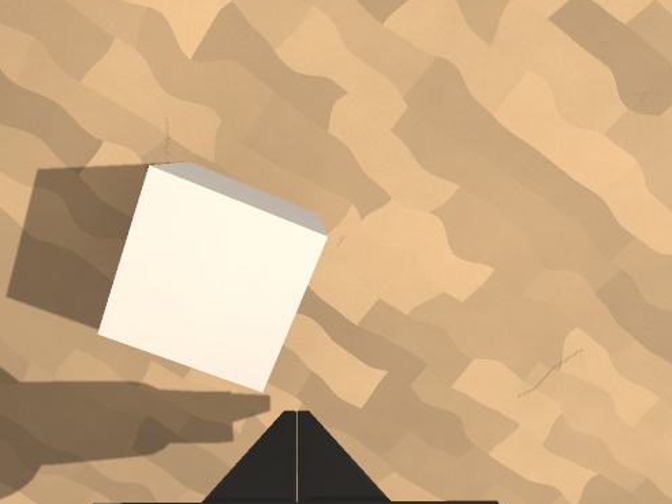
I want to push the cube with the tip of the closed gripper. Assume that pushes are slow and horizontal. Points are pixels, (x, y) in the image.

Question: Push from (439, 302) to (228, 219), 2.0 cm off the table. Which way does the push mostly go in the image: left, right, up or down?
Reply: left

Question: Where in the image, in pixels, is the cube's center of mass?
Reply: (222, 266)

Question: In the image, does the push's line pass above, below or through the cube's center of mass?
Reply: Above it

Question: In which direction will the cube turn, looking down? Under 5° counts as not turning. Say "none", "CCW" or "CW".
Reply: CCW
